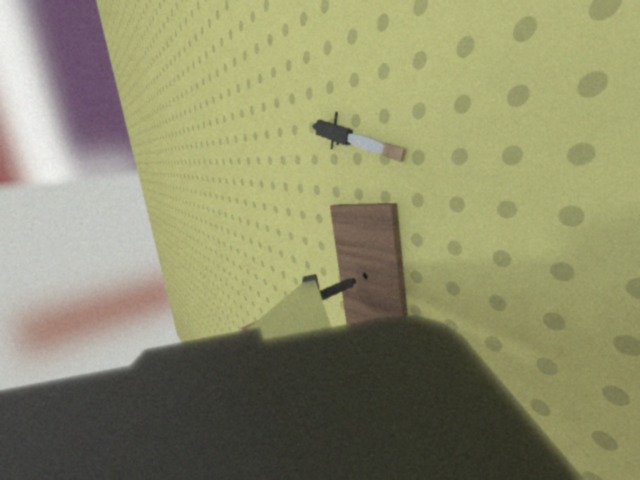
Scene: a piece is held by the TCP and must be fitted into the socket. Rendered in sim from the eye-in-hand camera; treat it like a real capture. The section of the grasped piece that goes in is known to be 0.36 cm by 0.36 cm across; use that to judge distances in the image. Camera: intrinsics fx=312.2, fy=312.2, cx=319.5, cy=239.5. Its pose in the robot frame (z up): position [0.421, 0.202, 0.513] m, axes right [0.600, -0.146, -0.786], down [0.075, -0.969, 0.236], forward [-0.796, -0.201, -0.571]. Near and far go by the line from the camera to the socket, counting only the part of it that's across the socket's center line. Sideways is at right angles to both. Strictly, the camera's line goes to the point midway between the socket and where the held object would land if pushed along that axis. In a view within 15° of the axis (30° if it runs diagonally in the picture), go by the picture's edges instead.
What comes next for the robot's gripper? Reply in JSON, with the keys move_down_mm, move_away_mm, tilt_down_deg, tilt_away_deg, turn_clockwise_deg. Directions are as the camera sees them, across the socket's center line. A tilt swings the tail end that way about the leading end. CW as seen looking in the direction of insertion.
{"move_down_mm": 0.0, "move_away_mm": 0.1, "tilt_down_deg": 0, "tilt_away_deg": -2, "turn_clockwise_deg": 22}
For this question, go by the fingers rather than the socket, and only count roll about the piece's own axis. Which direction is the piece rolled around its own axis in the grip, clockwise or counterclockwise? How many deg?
Unclear from this view: probably between 9° counterclockwise and 68° counterclockwise. I'd look again from closer, or from another side.
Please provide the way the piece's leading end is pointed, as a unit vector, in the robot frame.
[0.02, 0.02, -1.00]
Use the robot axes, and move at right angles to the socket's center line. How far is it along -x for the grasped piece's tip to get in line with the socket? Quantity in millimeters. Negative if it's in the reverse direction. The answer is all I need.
0.1
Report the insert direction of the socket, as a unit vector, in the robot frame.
[0.00, 0.00, -1.00]
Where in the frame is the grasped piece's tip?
(355, 280)
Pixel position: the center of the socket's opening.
(365, 276)
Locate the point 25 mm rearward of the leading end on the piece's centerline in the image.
(319, 295)
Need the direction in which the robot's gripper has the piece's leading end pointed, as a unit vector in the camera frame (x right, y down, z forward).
[0.80, -0.25, 0.55]
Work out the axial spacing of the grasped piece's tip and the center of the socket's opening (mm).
8.2
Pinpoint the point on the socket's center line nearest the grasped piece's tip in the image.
(354, 280)
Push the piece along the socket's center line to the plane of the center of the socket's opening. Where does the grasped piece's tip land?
(365, 276)
